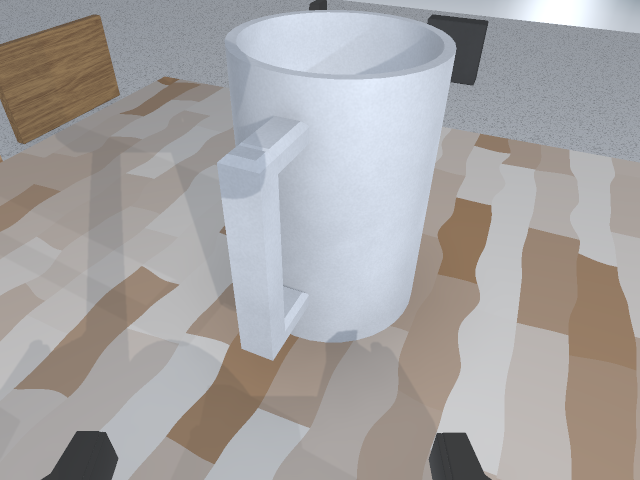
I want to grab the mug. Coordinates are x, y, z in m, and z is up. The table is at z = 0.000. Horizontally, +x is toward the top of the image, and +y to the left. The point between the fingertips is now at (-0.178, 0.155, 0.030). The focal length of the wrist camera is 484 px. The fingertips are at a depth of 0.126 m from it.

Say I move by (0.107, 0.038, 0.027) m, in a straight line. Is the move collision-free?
No
